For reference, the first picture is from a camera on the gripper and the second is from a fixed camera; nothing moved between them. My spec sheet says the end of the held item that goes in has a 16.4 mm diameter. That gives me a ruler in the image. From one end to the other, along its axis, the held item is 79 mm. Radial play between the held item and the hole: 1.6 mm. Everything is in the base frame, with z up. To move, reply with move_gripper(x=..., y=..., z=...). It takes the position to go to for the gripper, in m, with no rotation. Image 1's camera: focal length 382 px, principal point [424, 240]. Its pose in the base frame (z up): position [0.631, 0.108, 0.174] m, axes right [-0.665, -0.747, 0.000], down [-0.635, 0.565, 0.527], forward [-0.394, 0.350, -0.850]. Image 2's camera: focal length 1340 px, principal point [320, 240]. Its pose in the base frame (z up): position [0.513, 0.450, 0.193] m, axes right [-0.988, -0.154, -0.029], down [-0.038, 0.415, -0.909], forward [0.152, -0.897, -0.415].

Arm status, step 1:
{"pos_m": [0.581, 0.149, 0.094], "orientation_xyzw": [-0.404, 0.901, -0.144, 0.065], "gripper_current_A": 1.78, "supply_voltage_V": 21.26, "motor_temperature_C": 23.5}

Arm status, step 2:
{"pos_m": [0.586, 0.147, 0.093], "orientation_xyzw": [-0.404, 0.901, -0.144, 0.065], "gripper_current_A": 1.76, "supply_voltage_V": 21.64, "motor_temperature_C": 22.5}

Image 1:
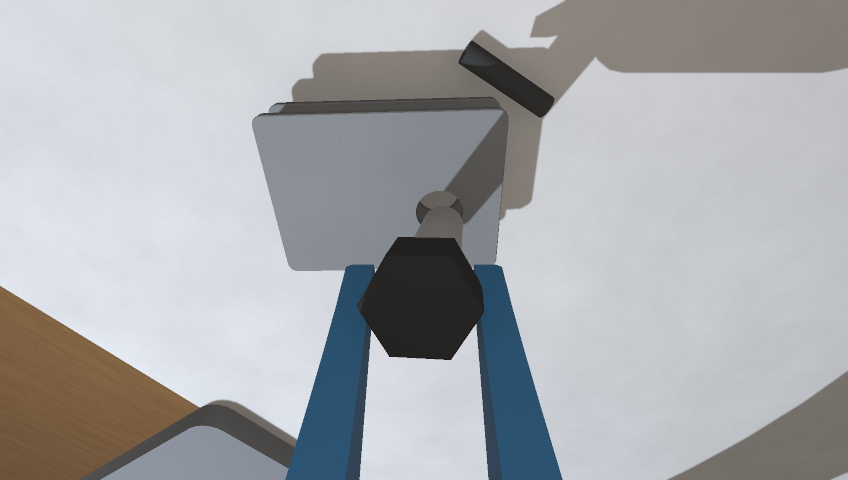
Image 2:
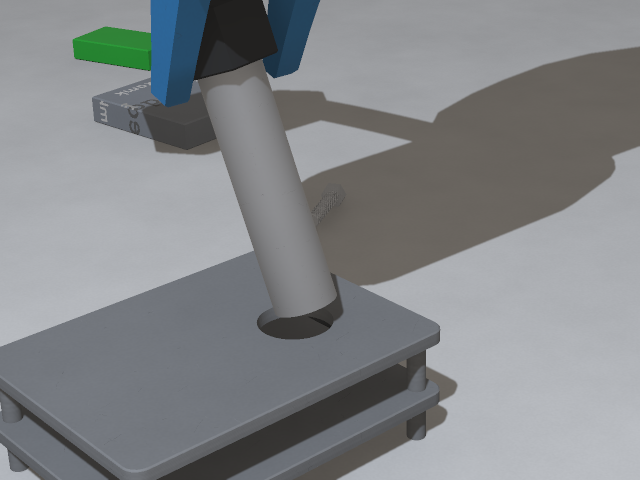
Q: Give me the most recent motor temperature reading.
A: 22.5 C

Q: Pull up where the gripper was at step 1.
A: [0.581, 0.149, 0.094]

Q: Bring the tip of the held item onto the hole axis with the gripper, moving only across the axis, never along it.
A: move_gripper(x=0.589, y=0.146, z=0.093)

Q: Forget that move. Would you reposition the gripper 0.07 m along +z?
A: move_gripper(x=0.586, y=0.147, z=0.163)
